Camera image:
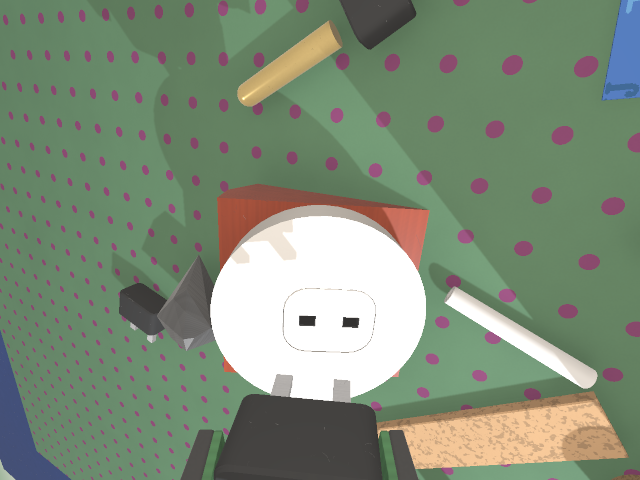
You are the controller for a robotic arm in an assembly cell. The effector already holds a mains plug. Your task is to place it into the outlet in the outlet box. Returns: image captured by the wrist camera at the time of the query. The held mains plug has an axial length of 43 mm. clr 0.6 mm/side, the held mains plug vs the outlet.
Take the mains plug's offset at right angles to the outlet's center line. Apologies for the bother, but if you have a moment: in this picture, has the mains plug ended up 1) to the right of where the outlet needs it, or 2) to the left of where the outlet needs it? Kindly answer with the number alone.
2
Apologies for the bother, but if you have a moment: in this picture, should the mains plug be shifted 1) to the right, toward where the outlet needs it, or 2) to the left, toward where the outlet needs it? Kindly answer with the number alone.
1
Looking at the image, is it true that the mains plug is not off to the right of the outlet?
Yes
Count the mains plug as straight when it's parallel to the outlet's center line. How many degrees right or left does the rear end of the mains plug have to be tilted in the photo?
6° right.
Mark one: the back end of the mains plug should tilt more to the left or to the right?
right
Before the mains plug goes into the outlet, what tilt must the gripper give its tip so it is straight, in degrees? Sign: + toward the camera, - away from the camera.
+2°
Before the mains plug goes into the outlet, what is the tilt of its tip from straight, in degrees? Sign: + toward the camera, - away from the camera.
-2°
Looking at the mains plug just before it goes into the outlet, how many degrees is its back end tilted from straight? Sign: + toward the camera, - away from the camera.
+2°
